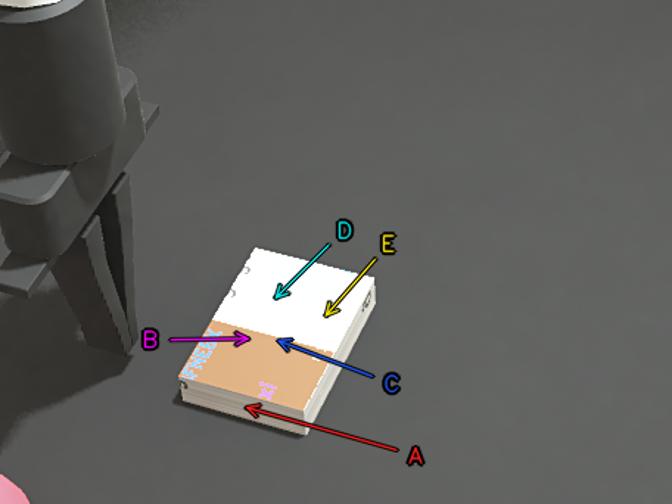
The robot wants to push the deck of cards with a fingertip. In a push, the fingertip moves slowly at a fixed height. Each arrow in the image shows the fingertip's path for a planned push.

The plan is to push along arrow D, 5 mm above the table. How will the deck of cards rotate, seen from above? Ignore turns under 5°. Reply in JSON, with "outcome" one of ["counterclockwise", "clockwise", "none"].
{"outcome": "counterclockwise"}
